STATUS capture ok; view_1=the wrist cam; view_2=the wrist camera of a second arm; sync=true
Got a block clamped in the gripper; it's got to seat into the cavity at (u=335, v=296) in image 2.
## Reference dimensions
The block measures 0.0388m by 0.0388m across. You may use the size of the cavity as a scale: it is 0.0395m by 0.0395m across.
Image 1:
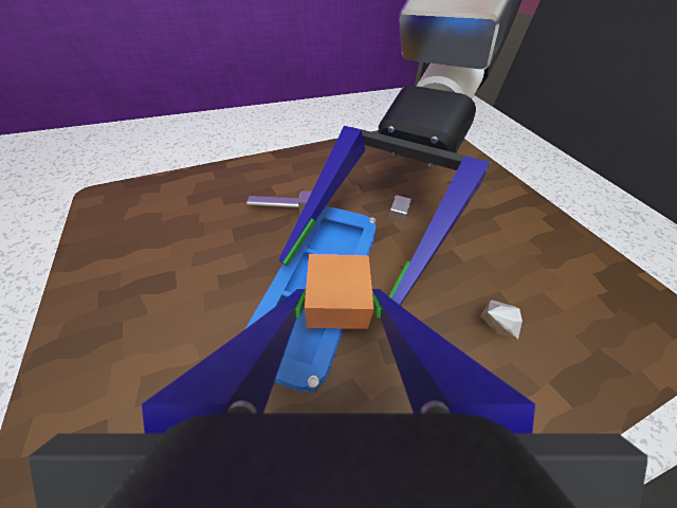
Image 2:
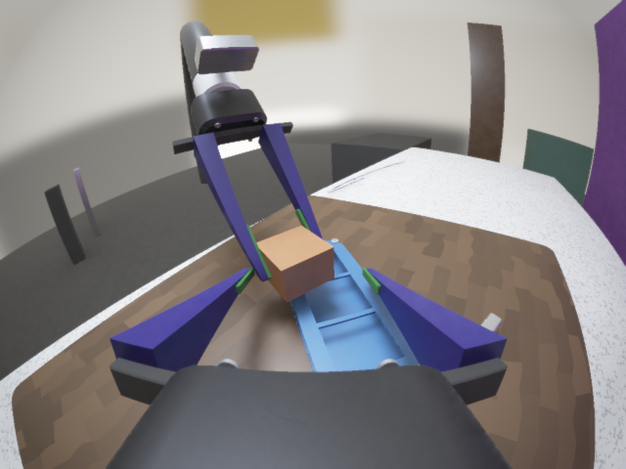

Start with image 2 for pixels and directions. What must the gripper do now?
Roll the block 19° clockwise, as seen from its top. Move the block 27 mm right and 14 mm toward the camera. Then guide it straight in.
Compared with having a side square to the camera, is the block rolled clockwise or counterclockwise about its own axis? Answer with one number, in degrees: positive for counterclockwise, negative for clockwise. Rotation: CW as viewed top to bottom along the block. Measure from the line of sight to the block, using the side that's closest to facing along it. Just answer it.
27
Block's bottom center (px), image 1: (337, 301)
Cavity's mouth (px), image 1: (318, 276)
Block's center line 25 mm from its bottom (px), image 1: (339, 280)
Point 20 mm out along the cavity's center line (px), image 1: (317, 260)
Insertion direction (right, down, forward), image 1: [-0.02, 0.62, 0.78]
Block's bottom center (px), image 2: (296, 275)
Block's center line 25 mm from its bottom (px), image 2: (292, 246)
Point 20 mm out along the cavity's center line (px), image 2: (335, 274)
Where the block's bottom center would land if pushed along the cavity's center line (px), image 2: (297, 285)
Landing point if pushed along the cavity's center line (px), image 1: (337, 307)
